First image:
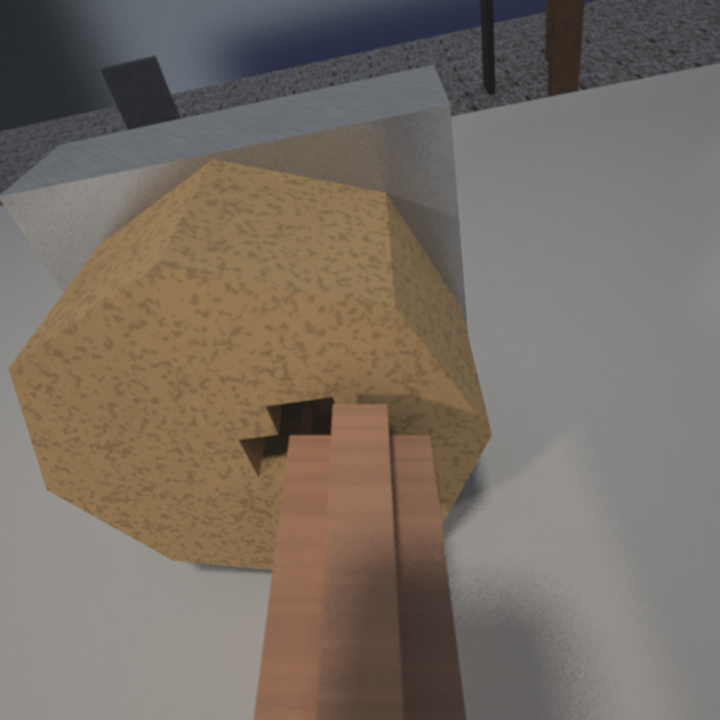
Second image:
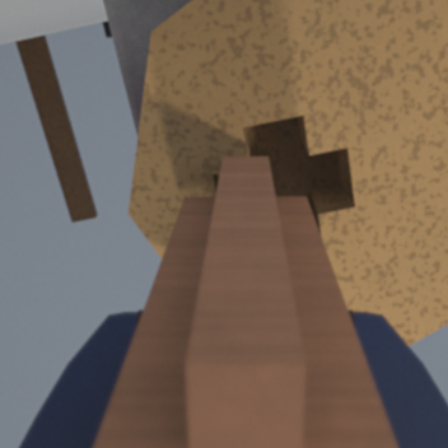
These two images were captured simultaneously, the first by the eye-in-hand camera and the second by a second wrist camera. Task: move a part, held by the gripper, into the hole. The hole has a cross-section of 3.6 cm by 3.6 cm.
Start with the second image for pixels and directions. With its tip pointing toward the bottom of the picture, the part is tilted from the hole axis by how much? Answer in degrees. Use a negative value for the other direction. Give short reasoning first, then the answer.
Tip at [245, 218]
50 mm back along its center line: [245, 282]
If it were straight, that would be at [245, 282]
The difference has a component of 0.0 px toward the bottom of the picture
At about 4.8 px/mm, that's 0.0 / 4.8 = 0.0 mm
Its back end leans asin(0.0 / 50) = 0° that way
=> 0

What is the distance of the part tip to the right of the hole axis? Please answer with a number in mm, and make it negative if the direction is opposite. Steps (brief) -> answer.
Tip at [245, 218], hole at [284, 191]
Gap along the axis ≈ 5.1 mm
Pushed straight in, it lands at [245, 213]
Its miss has a component of 38.7 px left
Scale that way ≈ 3.72 px/mm
Offset = 38.7 / 3.72 = 10.4 mm
=> -10.4

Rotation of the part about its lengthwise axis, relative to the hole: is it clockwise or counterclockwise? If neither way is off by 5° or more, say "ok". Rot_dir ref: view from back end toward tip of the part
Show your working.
Across its tip, its midline runs from [185, 218] to [305, 218]
Matched to the hole, that would run from [187, 230] to [305, 207]
So it's rolled about 11° clockwise
=> Clockwise

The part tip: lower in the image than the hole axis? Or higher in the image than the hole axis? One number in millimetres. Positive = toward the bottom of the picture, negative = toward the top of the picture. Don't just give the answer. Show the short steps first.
Tip at [245, 218], hole at [284, 191]
Gap along the axis ≈ 5.1 mm
Pushed straight in, it lands at [245, 213]
Its miss has a component of 22.8 px toward the bottom of the picture
Scale that way ≈ 3.72 px/mm
Offset = 22.8 / 3.72 = 6.1 mm
=> 6.1
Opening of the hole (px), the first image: [318, 451]
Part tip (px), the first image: [359, 451]
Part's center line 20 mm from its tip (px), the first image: [359, 528]
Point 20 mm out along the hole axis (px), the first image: [312, 522]
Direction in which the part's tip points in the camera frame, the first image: [0.00, -0.66, 0.75]
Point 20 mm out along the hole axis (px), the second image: [288, 209]
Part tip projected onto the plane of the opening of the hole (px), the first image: [359, 434]

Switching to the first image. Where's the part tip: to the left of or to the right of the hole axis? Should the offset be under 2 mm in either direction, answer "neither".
Right

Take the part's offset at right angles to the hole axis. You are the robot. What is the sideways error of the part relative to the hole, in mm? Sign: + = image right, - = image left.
+10.1 mm
